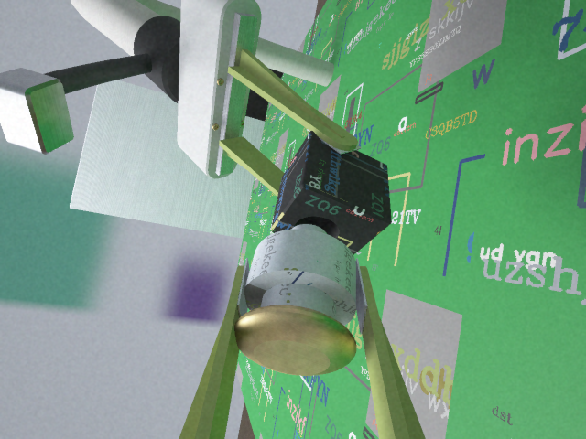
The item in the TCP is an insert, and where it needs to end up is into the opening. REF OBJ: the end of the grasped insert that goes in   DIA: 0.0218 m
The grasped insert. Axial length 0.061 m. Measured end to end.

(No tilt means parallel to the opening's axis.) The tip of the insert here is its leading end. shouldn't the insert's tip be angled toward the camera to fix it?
yes
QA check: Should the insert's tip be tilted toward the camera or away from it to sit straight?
The tip should be tilted 6° toward the camera.
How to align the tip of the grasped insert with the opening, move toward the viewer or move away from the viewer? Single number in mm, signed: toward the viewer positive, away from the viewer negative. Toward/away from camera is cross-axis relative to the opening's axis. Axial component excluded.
-8
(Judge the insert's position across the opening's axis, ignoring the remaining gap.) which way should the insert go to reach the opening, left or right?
right
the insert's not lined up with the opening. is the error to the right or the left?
to the left
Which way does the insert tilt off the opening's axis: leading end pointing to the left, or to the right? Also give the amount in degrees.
0°
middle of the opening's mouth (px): (316,231)
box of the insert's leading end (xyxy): [288, 224, 328, 252]
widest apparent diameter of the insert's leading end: 41 px
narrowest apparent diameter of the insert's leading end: 28 px
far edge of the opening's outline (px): (314,244)
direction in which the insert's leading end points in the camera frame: [0.14, -0.69, 0.71]
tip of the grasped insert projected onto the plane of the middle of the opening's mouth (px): (310,221)
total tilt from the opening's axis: 6°
